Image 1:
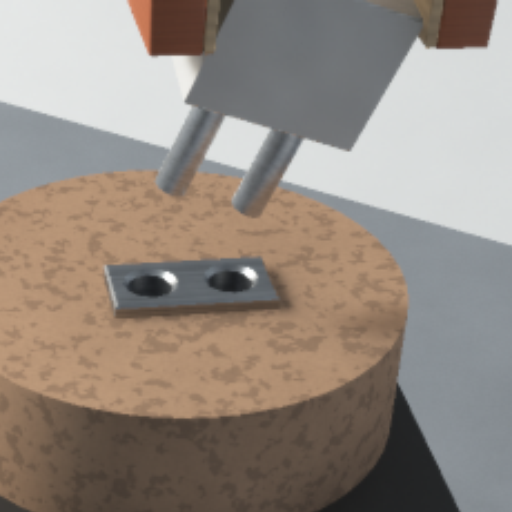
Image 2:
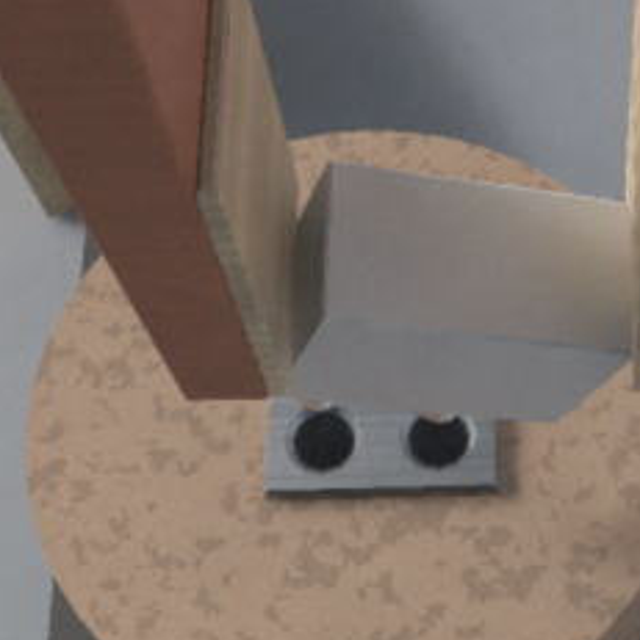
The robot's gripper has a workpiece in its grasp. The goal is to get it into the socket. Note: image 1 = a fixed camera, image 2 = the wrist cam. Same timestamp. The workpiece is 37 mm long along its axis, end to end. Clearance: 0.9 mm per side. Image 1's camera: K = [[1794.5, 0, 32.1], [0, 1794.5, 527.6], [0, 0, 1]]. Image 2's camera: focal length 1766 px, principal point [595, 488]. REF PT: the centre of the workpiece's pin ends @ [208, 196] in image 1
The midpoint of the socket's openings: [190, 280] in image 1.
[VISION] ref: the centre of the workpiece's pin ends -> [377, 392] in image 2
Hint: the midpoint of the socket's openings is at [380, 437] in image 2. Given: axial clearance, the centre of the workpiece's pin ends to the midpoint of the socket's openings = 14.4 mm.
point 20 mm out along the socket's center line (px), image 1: [198, 156]
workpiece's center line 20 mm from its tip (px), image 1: [271, 78]
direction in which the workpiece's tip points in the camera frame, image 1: [-0.36, 0.67, 0.65]
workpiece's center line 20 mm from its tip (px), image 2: [430, 327]
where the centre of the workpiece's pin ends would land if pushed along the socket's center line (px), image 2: [395, 449]
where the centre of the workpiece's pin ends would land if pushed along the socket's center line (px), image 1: [202, 285]
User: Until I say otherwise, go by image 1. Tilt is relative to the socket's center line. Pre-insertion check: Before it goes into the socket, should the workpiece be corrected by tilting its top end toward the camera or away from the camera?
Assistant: Its top end should be tilted 3° away from the camera.
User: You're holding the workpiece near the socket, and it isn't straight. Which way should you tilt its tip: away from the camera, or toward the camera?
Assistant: toward
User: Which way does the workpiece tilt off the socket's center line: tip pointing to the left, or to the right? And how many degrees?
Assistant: 21 degrees left
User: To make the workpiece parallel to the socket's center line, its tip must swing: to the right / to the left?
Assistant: right
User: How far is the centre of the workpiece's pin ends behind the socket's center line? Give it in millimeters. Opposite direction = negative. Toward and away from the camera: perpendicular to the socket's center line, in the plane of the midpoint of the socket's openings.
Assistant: -1.1
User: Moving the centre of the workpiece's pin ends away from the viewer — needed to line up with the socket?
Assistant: yes
